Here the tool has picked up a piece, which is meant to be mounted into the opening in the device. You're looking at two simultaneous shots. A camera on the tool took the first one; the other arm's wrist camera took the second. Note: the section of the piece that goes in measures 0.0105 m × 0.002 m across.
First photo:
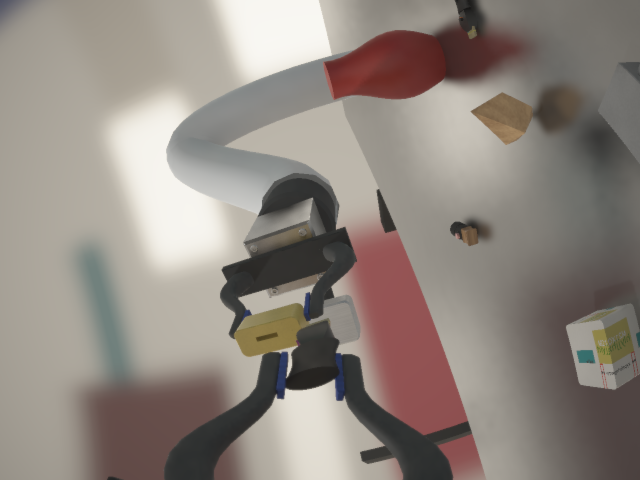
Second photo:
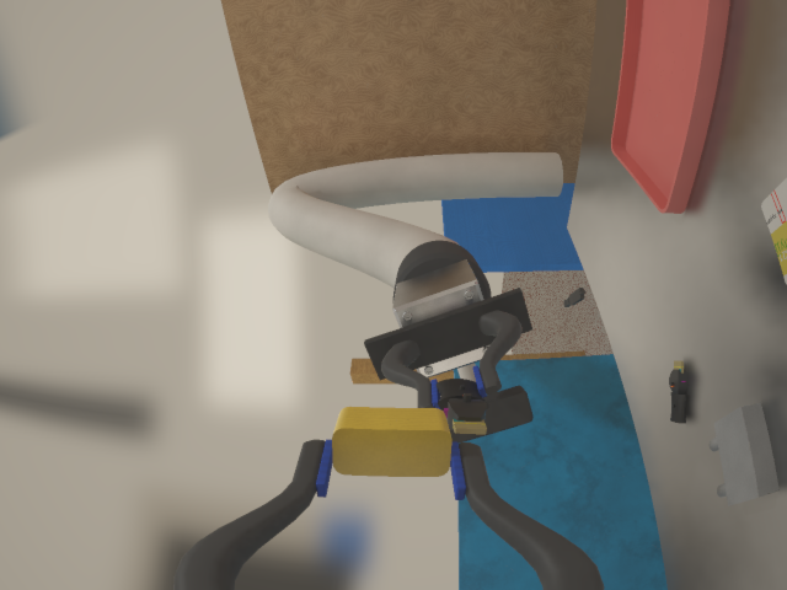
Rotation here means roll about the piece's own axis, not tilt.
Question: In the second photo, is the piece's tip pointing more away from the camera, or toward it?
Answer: Toward
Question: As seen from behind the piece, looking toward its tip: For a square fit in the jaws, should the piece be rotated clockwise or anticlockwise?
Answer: Clockwise
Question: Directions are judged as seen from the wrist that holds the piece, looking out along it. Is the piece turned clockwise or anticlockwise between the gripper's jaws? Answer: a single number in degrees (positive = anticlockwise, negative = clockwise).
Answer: 23.5
